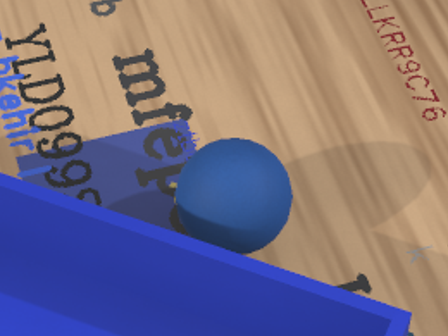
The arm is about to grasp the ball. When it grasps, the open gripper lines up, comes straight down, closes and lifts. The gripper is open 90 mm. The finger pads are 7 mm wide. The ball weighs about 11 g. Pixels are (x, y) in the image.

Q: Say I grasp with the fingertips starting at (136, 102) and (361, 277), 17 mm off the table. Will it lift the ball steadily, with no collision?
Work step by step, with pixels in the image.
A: Way in: clear.
The fingers overlap it by 16 mm from their tips.
Width at the pads: 32 mm
Once gripped, the pads press on it about 10° from head-on.
Weight: about 11 g
Center of mass: (233, 196), 4 mm horizontally from the middle of where it's gripped
The pads can hold that.
Answer: Yes.
